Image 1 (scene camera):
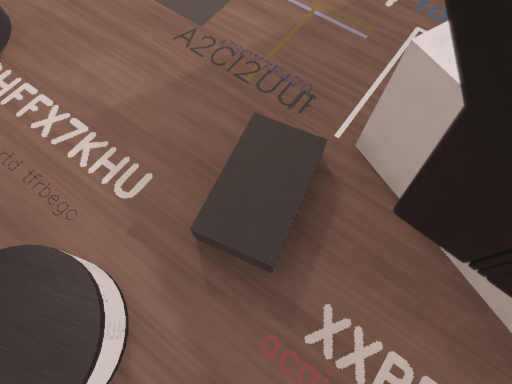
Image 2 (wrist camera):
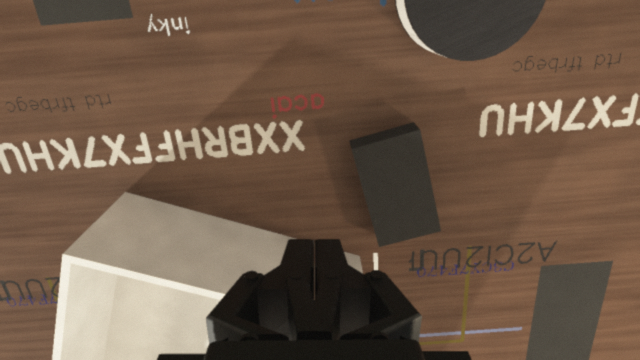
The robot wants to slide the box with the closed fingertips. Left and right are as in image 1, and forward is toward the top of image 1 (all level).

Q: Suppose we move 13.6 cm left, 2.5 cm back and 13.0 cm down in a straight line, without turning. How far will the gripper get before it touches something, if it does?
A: About 17.9 cm
